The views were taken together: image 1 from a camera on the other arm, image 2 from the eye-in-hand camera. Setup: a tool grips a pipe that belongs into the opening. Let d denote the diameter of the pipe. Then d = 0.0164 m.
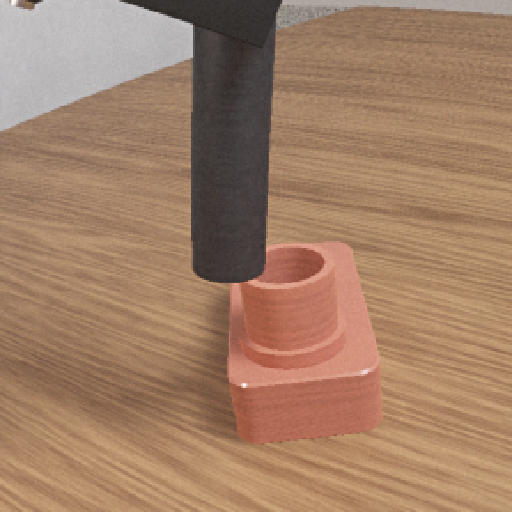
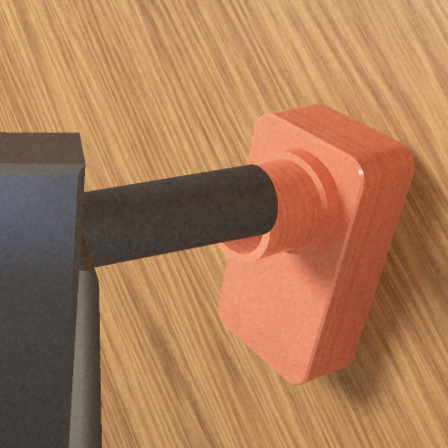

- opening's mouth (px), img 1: (285, 264)
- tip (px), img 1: (228, 266)
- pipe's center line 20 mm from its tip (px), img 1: (229, 182)
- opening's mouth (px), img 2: (235, 217)
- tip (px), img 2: (255, 199)
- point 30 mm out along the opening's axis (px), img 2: (139, 244)
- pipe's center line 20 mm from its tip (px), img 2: (178, 213)
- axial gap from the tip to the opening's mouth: 8 mm
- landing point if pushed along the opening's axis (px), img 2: (282, 192)
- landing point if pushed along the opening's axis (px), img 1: (233, 298)
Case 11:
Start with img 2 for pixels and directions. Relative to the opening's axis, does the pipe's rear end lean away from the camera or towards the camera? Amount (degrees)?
7° away
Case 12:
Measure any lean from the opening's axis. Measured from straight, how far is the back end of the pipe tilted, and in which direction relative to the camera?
7°, away from the camera
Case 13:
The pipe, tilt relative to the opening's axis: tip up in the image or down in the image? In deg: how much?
4° down
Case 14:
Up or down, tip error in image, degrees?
Down 4°
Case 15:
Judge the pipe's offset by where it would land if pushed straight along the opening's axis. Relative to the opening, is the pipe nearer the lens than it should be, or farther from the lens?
Nearer
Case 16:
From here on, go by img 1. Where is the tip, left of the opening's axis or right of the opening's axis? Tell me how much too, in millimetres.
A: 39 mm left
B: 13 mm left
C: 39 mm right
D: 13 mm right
B
